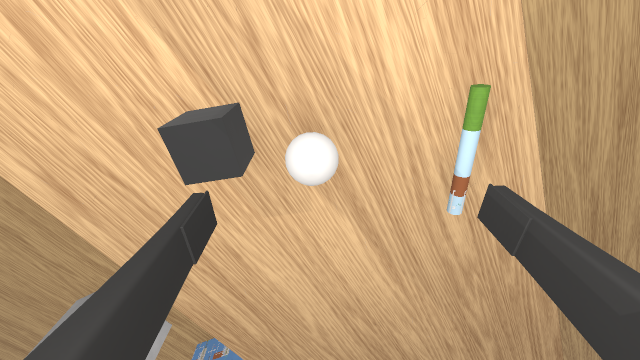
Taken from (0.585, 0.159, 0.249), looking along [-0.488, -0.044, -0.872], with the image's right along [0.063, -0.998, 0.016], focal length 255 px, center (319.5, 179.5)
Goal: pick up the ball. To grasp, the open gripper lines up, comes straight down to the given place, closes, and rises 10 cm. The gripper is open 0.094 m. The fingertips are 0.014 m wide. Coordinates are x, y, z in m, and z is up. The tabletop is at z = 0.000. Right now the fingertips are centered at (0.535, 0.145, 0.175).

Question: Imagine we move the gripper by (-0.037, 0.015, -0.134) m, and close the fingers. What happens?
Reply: It slips out of the fingers as they lift.
